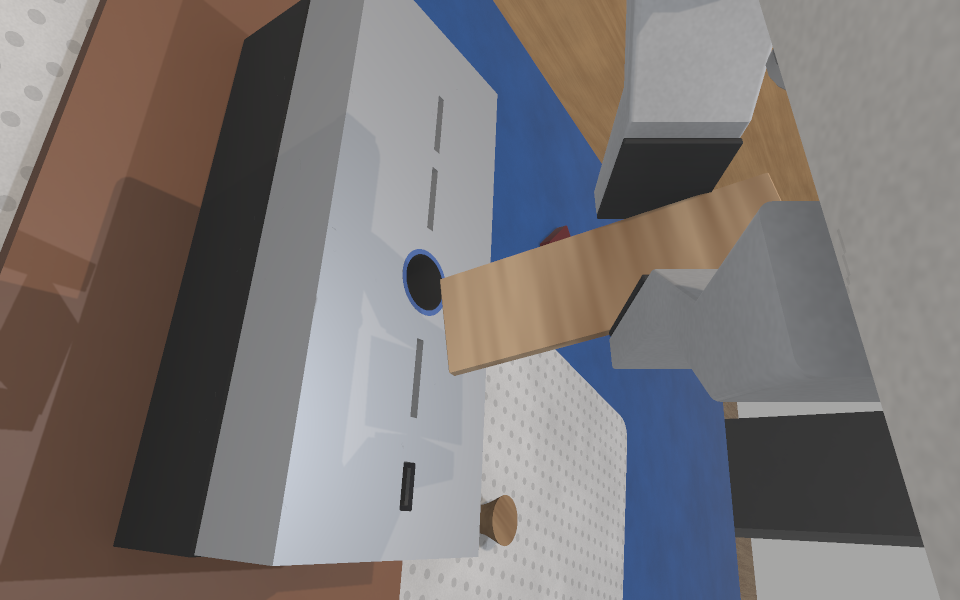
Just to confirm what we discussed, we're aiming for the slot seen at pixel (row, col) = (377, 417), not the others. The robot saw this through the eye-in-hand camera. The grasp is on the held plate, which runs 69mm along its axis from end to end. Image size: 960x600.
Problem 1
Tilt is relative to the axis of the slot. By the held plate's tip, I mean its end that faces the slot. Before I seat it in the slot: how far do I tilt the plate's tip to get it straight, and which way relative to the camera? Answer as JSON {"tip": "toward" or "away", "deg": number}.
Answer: {"tip": "away", "deg": 14.6}
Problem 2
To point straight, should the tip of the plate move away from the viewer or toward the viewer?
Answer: away
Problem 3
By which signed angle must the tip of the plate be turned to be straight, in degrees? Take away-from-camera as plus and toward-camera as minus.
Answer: +14.6°
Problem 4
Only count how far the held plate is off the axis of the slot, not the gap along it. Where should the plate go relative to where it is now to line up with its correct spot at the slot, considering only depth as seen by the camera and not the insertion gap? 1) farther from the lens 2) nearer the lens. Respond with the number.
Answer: 1
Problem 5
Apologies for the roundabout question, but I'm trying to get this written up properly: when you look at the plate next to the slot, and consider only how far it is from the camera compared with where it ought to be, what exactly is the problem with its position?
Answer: It's too close to the camera
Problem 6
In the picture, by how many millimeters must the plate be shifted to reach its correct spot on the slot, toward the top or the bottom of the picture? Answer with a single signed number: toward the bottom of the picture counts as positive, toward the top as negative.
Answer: +11 mm
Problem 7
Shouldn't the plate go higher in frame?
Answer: No
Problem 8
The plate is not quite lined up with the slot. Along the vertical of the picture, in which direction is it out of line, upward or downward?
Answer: Upward
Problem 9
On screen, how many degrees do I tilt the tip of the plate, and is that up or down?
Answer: 6.7°, up
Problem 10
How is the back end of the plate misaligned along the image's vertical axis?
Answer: Tilted up
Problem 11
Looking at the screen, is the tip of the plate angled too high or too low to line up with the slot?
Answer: Too low
